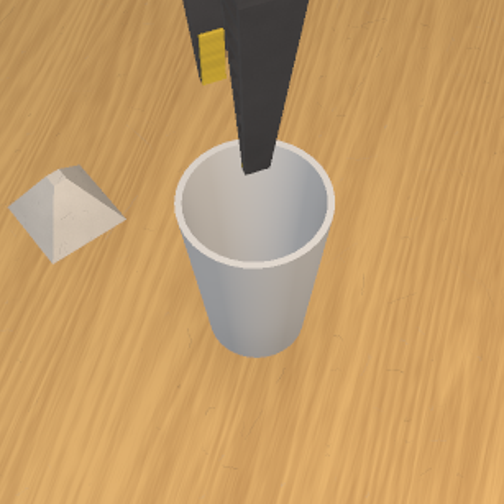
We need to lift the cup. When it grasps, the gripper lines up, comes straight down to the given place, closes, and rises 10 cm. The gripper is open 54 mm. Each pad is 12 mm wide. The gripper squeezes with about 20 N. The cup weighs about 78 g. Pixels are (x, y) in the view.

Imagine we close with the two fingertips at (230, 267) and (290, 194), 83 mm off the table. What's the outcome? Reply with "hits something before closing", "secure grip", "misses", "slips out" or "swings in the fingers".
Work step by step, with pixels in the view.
Way in: a finger hits the cup at (304, 160).
Answer: hits something before closing
